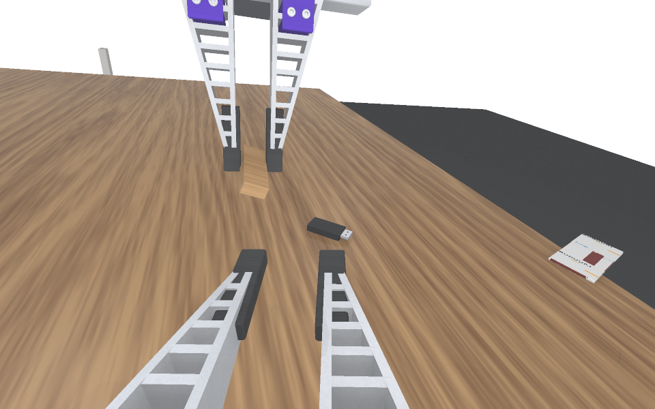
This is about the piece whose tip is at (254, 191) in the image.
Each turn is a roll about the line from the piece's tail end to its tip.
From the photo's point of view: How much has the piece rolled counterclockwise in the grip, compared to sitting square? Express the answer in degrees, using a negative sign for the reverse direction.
-18.7
